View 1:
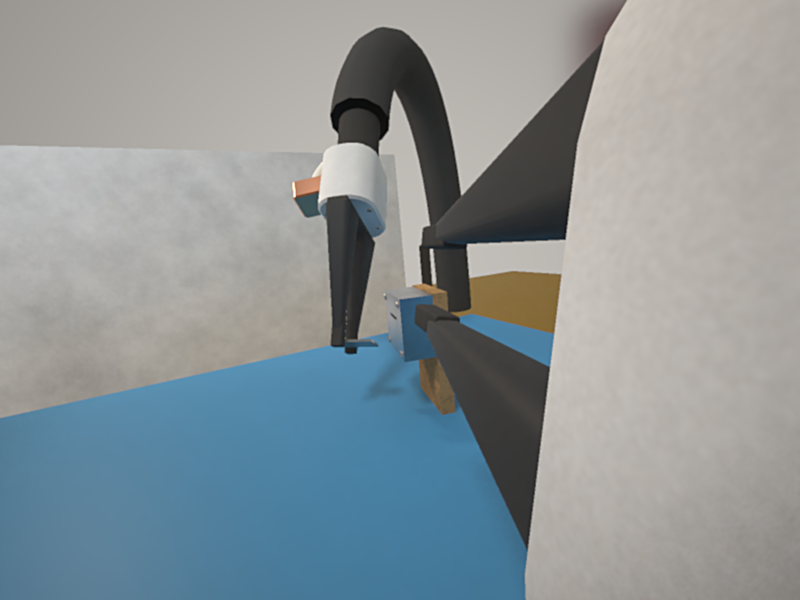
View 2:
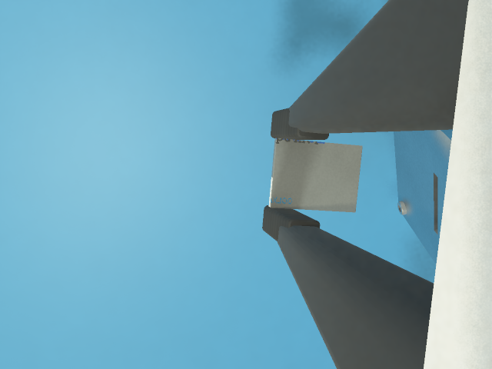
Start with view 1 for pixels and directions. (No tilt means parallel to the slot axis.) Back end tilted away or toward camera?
away

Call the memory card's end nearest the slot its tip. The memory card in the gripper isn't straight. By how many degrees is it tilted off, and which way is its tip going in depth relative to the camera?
23.7°, tip toward the camera

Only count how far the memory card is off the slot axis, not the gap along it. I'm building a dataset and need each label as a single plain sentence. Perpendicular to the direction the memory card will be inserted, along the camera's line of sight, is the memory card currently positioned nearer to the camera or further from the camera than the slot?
It is positioned further from the camera.

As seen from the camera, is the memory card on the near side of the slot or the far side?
far

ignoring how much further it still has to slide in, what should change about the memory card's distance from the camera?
make it closer

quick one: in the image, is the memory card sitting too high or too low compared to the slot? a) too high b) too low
b

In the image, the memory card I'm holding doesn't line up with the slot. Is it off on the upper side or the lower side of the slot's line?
lower

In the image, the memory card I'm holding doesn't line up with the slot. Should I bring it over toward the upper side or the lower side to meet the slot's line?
upper

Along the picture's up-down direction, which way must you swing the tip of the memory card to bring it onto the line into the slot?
Upward
